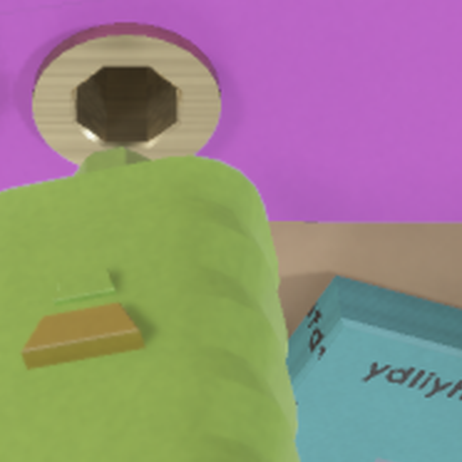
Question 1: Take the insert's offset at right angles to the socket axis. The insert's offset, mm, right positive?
-0.7 mm
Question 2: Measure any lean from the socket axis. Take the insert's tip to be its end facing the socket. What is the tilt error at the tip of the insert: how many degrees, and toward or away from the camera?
8.0° away from the camera
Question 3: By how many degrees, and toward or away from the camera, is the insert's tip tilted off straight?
8.0 degrees, away from the camera.
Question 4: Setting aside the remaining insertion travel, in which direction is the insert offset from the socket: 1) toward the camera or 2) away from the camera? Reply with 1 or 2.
1
